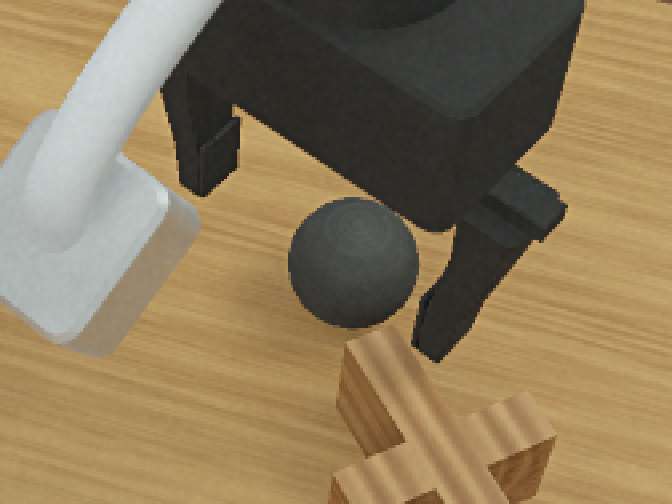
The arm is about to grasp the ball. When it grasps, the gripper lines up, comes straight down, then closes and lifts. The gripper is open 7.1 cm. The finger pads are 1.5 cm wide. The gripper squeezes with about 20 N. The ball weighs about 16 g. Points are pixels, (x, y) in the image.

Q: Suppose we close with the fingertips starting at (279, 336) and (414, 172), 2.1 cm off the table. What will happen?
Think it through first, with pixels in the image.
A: Way in: clear.
The fingers overlap it by 1.6 cm from their tips.
Width at the pads: 3.5 cm
Once gripped, the pads press on it about 10° from head-on.
Weight: about 16 g
Center of mass: (353, 263), 0.2 cm horizontally from the middle of where it's gripped
The pads can hold that.
Answer: It's held firmly, and lifts cleanly.
